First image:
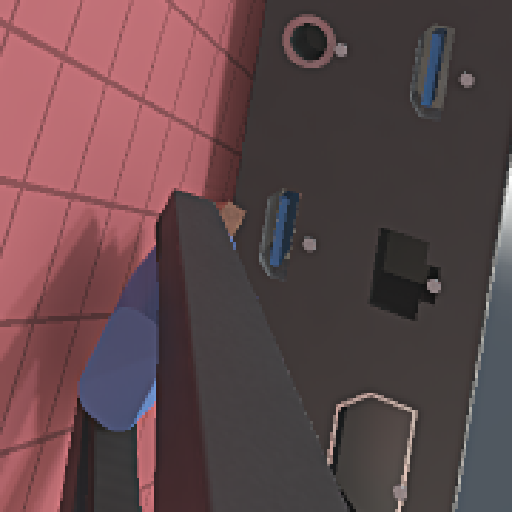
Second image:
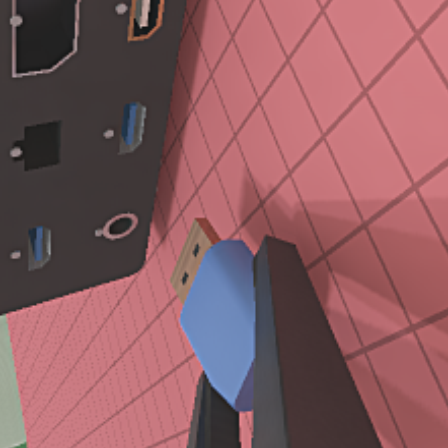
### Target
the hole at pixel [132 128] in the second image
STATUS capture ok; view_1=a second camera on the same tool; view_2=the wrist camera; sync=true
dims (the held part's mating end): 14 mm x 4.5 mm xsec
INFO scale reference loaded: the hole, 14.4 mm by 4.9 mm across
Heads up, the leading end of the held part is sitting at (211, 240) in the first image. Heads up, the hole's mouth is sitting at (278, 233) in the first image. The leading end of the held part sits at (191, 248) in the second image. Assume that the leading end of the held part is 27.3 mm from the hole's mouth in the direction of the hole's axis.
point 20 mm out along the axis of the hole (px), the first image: (241, 276)
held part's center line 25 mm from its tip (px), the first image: (133, 352)
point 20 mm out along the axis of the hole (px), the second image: (166, 199)
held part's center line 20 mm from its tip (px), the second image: (241, 330)
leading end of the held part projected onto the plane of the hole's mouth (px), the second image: (143, 147)
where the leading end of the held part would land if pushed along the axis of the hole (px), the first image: (265, 187)

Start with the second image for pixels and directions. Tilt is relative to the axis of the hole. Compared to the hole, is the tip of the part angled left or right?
Left.

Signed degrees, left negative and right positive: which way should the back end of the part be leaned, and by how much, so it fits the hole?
-4.6°

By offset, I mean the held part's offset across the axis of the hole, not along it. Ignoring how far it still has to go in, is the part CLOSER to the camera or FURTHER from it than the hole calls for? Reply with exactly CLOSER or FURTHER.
FURTHER

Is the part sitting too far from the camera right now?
Yes

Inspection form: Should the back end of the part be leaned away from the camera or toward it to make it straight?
The back end should be leaned 10.4° away from the camera.

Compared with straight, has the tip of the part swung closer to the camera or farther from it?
farther

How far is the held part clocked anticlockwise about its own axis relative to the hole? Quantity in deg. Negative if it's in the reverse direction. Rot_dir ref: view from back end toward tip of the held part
-18.5
